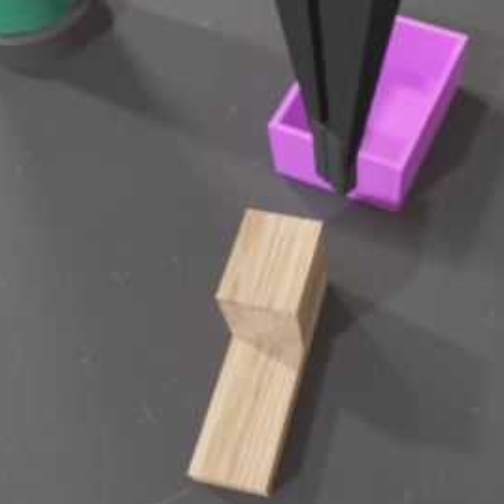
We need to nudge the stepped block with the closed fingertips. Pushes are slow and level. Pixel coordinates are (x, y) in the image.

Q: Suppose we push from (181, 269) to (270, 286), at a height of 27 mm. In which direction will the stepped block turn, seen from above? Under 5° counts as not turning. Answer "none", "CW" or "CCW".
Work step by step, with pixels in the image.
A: In the image, it goes mostly right.
The center of mass is at (270, 322). Projected to the push's height, it's at (268, 316).
The push's line passes above the center of mass.
Pushing right, above the center of mass, turns it clockwise.
Answer: CW
